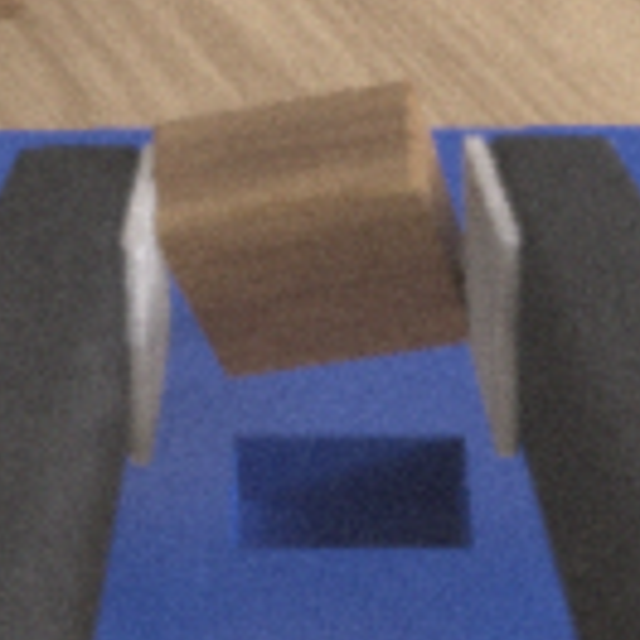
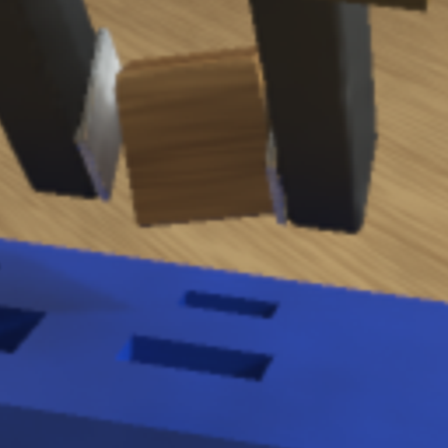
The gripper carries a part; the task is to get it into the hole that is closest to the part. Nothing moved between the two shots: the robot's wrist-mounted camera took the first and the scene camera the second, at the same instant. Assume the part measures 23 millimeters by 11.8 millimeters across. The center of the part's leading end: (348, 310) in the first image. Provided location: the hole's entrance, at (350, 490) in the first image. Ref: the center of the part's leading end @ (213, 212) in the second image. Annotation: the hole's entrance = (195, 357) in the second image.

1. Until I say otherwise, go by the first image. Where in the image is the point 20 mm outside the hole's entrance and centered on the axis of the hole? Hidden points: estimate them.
(352, 385)
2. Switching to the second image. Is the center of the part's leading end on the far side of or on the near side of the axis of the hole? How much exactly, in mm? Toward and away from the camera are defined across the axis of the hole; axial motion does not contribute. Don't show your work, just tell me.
6.5 mm to the far side
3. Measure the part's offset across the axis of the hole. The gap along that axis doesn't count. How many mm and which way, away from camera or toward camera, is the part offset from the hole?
6.5 mm away from the camera.
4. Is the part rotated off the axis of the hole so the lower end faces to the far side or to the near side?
Near side
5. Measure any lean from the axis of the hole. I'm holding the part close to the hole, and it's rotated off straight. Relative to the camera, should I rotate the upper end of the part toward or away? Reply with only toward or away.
toward
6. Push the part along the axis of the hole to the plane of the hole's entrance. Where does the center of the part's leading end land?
(201, 344)
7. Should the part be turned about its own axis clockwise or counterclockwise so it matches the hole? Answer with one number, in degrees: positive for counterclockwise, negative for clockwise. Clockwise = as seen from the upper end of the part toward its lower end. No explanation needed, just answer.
-1
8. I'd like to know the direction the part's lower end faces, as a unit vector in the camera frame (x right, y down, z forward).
[0.15, 0.96, 0.25]
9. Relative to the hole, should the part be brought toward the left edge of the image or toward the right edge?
It should be brought toward the left edge.
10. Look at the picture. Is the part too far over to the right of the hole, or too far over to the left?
right
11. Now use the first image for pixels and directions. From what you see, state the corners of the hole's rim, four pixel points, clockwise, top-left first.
(232, 435), (465, 434), (473, 548), (229, 548)
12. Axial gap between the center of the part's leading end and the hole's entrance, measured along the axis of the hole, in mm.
22.6 mm
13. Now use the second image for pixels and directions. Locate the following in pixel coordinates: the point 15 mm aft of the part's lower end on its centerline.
(199, 121)
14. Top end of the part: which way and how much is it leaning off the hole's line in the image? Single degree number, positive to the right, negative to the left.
-13°
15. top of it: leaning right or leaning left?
left
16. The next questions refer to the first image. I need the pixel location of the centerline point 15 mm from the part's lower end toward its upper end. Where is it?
(309, 219)
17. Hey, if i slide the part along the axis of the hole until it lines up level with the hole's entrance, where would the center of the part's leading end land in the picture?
(346, 432)
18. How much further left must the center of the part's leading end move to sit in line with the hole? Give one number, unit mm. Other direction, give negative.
-0.5
